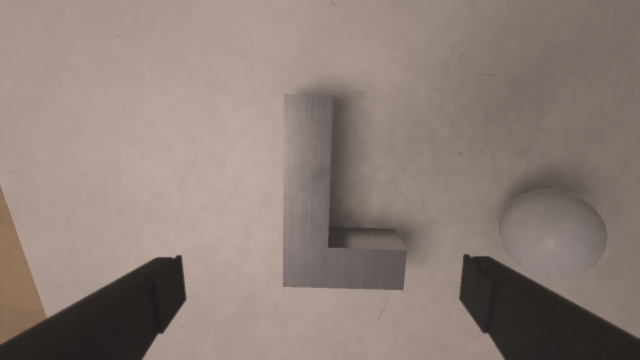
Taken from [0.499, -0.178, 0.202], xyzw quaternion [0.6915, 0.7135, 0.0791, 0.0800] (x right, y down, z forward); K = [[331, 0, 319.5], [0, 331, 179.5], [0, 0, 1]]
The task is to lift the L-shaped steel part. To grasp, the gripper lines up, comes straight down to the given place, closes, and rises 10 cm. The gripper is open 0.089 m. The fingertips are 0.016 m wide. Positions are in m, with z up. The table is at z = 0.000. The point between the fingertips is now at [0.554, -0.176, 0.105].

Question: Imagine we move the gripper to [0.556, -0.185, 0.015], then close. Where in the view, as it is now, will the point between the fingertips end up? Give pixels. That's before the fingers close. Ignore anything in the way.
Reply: [305, 202]

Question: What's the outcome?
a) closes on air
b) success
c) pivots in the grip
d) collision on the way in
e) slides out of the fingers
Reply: b

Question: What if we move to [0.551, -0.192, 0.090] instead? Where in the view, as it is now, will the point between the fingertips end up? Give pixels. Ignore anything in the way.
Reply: [279, 247]

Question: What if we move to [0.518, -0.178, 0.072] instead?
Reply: [319, 151]

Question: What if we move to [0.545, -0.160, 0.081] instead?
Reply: [362, 225]

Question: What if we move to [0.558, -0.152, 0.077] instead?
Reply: [379, 253]
